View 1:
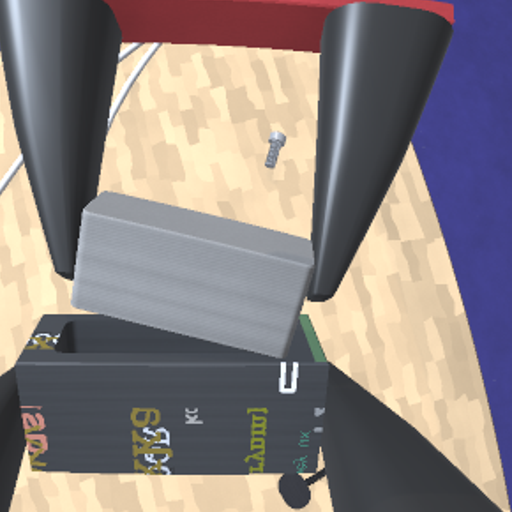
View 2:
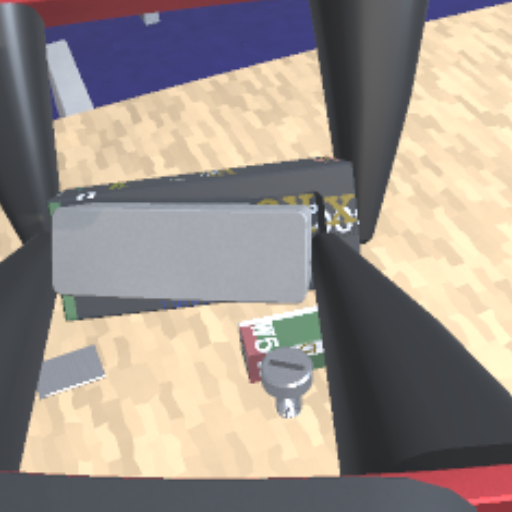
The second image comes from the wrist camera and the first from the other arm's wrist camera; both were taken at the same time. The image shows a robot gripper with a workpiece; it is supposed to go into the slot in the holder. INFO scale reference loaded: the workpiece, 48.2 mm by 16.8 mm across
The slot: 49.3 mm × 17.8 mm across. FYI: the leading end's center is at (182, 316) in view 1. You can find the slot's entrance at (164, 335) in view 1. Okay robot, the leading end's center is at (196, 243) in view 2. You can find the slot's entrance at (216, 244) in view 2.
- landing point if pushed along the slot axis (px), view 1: (182, 338)
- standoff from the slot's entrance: 5.6 mm
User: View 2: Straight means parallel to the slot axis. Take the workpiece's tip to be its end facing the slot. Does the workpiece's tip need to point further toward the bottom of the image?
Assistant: No
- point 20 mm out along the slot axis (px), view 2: (221, 261)
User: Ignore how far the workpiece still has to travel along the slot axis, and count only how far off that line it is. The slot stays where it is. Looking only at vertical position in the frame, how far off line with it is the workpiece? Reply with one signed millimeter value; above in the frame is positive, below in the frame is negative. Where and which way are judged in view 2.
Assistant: +1.1 mm
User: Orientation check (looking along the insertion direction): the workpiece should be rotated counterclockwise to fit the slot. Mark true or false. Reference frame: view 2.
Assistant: True
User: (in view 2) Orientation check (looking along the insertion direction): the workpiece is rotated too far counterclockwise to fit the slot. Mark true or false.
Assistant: False
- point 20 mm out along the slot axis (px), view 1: (163, 252)
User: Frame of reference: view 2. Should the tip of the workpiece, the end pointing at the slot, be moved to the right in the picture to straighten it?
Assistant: No
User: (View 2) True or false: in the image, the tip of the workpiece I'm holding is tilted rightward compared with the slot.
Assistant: True
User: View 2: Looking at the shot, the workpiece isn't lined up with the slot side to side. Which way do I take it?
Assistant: Right
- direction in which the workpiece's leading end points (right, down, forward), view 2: [0.18, -0.02, 0.98]
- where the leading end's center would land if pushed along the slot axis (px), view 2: (196, 239)
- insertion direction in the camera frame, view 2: [-0.03, -0.08, 1.00]
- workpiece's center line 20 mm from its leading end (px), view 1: (200, 234)
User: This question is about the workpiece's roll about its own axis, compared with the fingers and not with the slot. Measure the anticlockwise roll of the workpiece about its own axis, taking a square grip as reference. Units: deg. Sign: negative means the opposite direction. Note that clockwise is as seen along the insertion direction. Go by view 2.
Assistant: 0
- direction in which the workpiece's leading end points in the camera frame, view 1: [-0.20, 0.86, 0.47]
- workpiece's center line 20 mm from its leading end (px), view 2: (176, 254)
